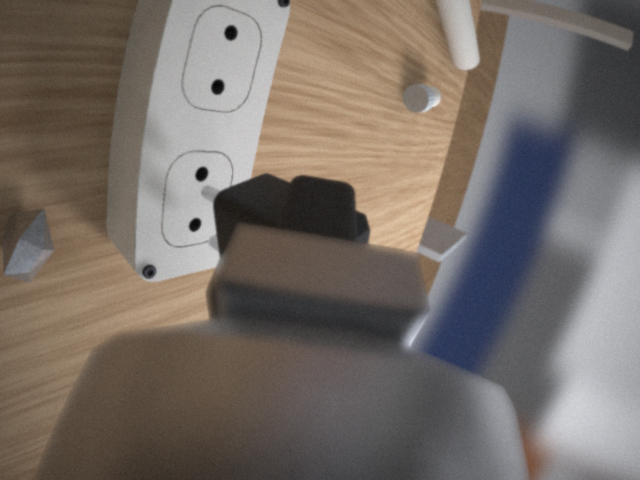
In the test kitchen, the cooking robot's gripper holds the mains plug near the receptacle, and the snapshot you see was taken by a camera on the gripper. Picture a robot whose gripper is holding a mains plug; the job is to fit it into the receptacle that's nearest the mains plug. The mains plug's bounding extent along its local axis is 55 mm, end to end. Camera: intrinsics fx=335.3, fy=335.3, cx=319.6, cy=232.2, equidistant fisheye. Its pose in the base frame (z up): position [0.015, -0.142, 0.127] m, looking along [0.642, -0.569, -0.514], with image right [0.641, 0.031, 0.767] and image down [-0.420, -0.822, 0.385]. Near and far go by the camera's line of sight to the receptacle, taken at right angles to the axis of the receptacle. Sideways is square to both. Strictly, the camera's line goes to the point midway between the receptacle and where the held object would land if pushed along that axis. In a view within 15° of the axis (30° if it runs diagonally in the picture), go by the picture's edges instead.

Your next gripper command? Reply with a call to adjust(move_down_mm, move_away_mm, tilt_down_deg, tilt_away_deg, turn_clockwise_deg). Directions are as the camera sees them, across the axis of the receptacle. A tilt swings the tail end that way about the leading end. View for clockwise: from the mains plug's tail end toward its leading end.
adjust(-2.8, 0.3, 0, 0, 17)

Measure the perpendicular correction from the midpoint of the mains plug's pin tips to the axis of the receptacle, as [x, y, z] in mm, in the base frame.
[2.3, 1.6, 0.0]

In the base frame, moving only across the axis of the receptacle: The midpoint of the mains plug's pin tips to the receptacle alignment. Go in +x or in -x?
+x

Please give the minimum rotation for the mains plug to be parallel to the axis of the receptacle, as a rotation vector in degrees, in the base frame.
[0, 0, 0]

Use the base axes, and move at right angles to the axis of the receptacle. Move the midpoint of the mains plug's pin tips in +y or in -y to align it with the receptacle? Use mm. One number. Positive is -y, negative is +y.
-1.6
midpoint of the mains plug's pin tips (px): [209, 216]
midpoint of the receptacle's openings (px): [198, 200]
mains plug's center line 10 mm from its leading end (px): [226, 228]
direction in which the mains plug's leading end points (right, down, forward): [-0.77, -0.38, 0.51]
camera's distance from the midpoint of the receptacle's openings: 12.1 cm
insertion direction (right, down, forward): [-0.77, -0.38, 0.51]

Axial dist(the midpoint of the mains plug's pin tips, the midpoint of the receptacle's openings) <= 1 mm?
no
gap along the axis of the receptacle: 10.3 mm
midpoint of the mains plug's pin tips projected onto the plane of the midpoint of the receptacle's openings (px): [193, 206]
